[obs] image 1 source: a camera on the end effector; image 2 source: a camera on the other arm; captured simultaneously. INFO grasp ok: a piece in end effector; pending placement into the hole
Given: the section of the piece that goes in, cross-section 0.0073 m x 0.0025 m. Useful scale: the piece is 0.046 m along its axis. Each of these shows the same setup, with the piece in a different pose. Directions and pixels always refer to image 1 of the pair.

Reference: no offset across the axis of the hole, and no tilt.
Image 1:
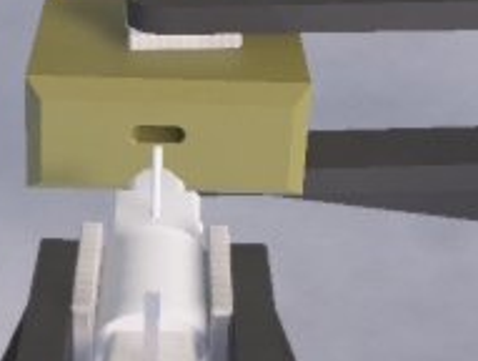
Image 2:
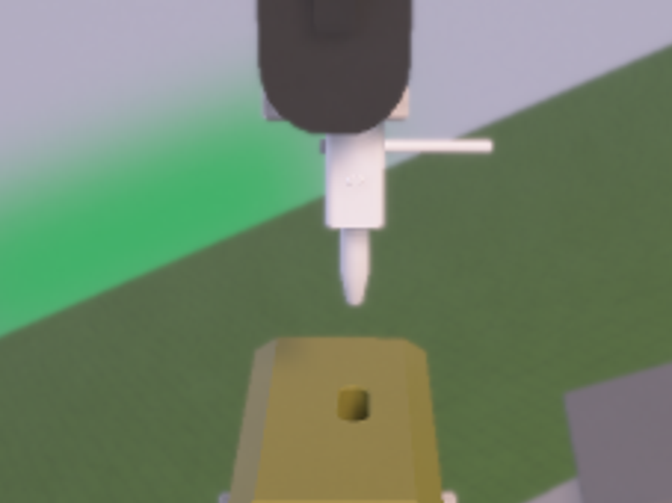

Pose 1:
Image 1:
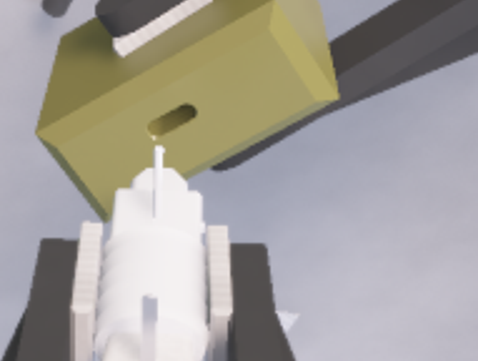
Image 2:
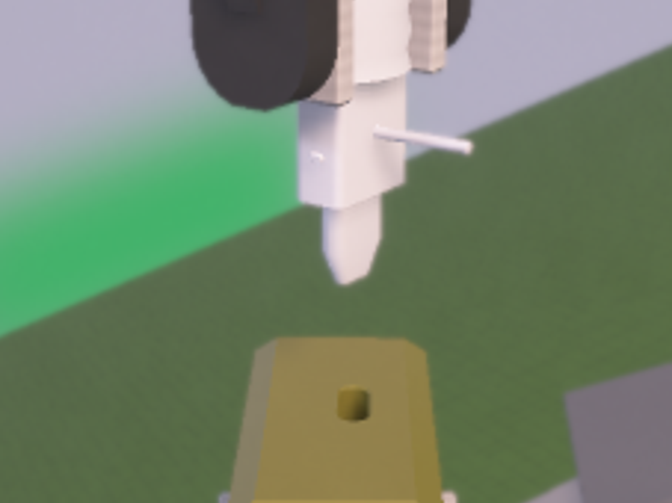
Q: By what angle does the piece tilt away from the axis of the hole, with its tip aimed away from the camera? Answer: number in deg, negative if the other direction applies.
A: 0
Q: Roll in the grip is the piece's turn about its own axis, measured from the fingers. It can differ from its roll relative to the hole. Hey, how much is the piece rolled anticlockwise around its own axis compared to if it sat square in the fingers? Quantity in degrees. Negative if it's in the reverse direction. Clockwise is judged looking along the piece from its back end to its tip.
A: 0
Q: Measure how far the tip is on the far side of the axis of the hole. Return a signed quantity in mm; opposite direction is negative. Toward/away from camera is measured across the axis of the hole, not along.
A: 1
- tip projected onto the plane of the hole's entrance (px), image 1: x=163, y=127
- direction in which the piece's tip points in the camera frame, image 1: [0.00, -0.40, 0.92]
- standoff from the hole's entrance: 12 mm

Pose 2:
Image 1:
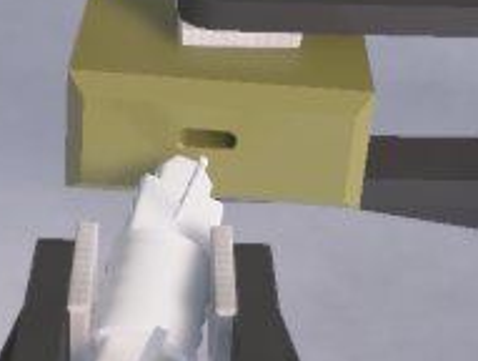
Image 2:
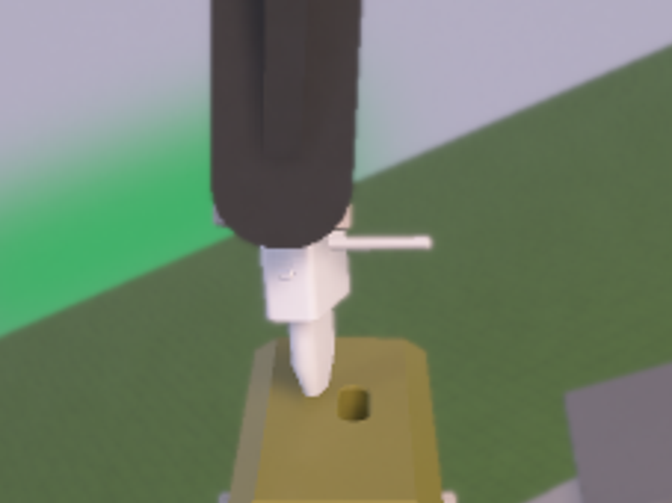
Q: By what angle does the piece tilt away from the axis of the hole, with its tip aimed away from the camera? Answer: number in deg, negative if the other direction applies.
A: -5
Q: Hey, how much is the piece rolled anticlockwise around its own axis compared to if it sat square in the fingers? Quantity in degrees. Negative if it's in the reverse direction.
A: -18
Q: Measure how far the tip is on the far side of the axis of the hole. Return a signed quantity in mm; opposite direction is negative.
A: 3
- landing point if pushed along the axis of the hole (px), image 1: x=188, y=162
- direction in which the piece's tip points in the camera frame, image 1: [0.14, -0.48, 0.87]
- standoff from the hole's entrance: 0 mm

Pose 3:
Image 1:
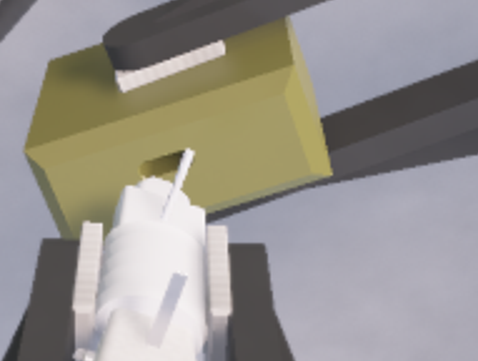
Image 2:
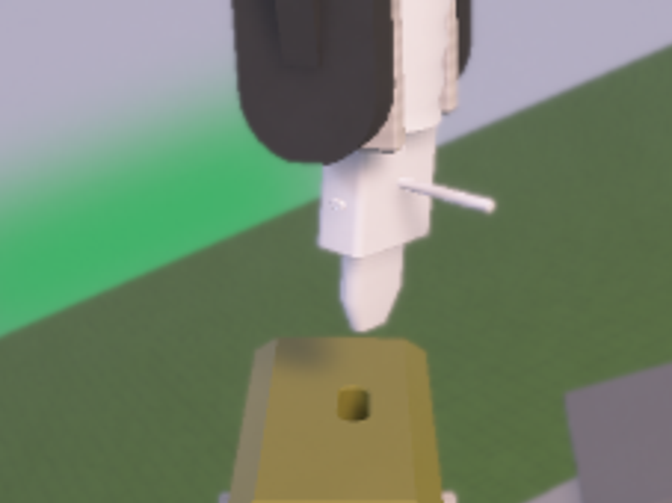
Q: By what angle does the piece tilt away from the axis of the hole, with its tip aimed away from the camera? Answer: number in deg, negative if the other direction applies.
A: 3
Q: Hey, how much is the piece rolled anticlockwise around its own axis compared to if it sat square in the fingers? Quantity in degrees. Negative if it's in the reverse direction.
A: -17
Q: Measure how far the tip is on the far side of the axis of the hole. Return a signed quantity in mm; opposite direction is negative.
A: -1
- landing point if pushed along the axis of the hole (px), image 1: x=164, y=157
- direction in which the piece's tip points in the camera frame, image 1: [0.01, -0.30, 0.95]
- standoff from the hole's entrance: 8 mm
